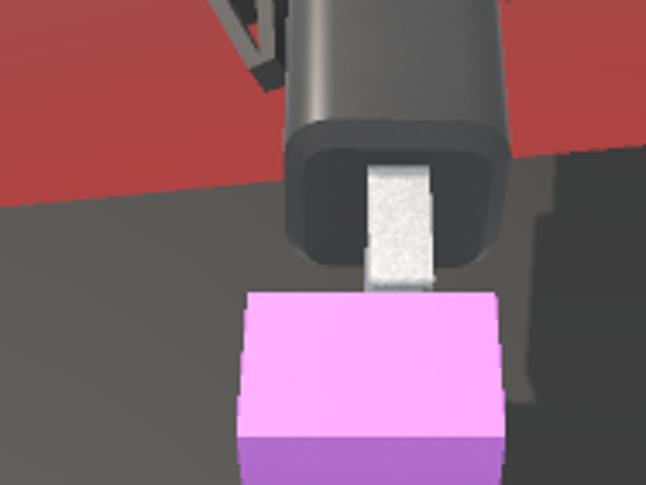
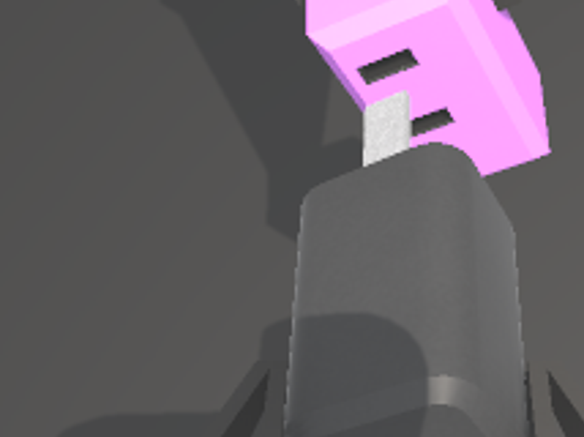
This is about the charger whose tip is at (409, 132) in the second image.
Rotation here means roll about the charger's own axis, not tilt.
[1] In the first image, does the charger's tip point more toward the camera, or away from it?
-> toward

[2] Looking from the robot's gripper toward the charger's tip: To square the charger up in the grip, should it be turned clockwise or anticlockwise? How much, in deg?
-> clockwise, 27°

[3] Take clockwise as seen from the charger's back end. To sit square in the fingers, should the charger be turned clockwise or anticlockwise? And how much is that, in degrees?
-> clockwise, 27°

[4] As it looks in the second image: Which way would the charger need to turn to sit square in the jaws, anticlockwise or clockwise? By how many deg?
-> clockwise, 27°

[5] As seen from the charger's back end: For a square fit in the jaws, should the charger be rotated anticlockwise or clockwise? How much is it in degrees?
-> clockwise, 27°
